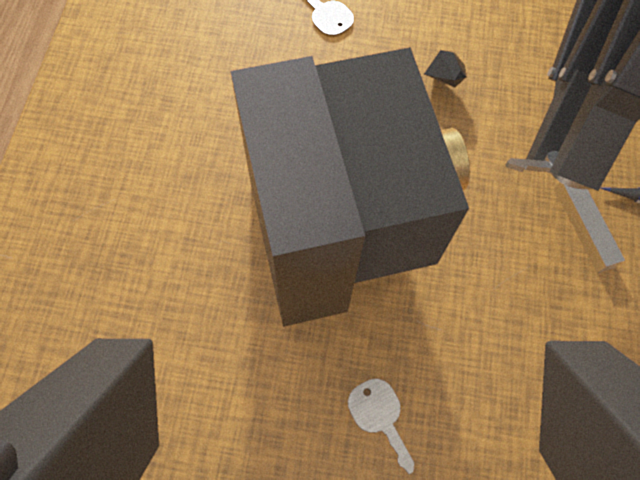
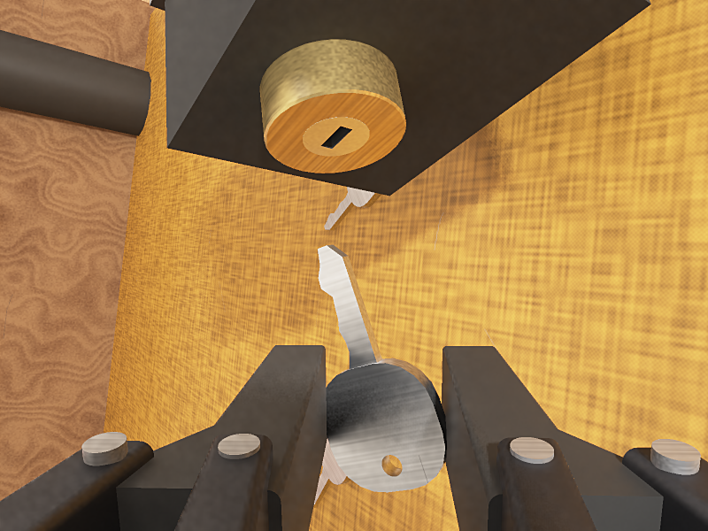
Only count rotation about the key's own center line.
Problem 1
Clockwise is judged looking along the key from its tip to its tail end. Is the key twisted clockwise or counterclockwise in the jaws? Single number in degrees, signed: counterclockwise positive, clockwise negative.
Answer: -25
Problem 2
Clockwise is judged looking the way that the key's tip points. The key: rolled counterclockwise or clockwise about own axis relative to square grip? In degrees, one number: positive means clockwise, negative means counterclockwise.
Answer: -25
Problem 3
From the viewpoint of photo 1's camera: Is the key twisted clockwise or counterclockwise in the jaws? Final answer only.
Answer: Clockwise
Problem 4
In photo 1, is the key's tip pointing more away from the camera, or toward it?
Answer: Toward
